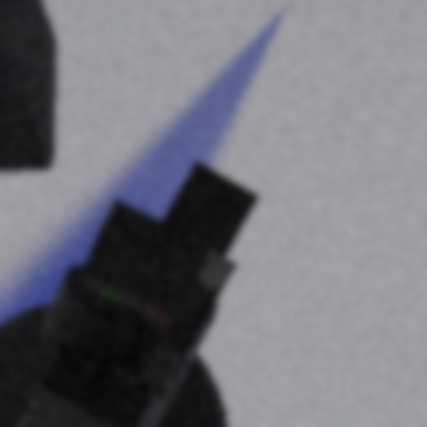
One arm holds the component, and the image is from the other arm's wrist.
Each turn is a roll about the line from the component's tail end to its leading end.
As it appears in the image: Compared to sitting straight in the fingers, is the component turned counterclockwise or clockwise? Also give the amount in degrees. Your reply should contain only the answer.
counterclockwise, 5°
